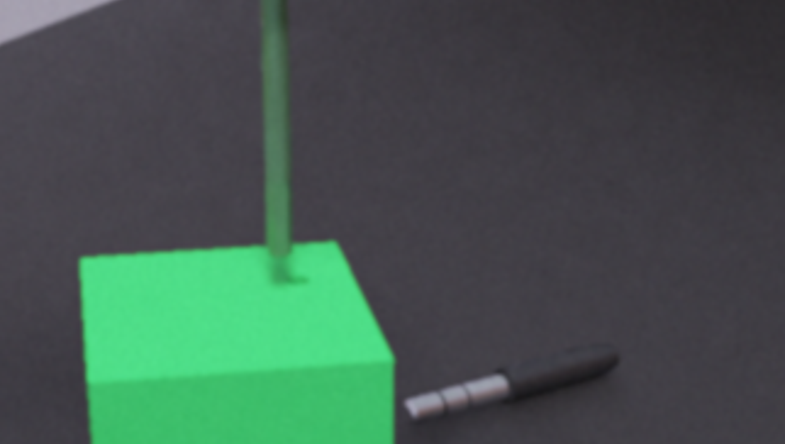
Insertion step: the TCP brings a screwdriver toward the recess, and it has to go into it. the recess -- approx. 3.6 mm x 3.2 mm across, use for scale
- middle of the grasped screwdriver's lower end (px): [280, 254]
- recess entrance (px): [297, 280]
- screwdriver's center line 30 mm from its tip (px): [274, 18]
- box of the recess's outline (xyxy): [284, 275, 310, 285]
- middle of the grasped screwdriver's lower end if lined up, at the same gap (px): [296, 245]
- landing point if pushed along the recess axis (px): [281, 289]
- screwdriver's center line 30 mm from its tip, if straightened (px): [275, 19]
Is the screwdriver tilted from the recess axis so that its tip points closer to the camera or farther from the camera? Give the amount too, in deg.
closer, 1°
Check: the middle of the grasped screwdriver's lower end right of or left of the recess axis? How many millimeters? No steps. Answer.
left, 2 mm
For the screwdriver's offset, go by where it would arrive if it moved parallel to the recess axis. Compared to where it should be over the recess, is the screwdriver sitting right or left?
left
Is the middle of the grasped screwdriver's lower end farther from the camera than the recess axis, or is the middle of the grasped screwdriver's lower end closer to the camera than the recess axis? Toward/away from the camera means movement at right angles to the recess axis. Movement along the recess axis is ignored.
closer
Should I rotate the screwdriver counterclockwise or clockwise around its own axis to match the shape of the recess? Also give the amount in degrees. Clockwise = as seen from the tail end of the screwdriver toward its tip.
Can't tell exactly from this view: probably between 17° clockwise and 28° counterclockwise. A closer look or another angle would help.
